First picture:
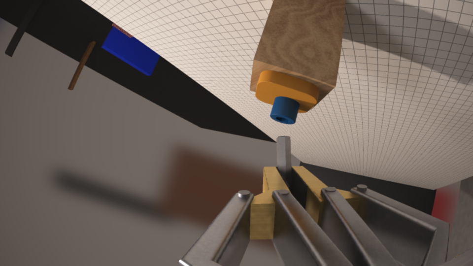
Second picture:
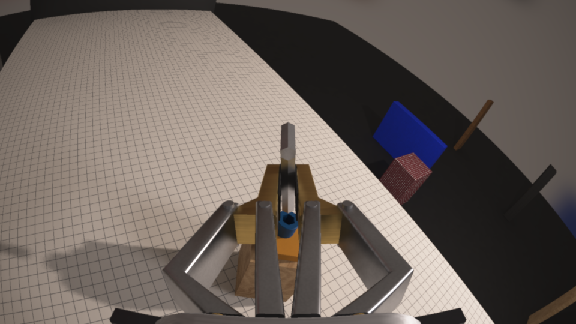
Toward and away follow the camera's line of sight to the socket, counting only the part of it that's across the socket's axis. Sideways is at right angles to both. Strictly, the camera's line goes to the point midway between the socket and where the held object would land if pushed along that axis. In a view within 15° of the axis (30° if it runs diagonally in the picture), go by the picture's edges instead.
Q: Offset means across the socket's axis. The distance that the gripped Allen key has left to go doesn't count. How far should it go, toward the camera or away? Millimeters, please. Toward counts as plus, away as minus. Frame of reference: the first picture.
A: +1.9 mm
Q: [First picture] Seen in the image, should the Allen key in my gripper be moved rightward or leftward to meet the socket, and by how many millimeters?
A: Leftward, 3.2 mm
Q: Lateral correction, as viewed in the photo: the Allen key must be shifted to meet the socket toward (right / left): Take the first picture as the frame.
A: Left
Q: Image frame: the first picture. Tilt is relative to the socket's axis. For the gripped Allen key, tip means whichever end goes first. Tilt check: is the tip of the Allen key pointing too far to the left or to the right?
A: left
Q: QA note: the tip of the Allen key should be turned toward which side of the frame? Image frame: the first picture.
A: Right
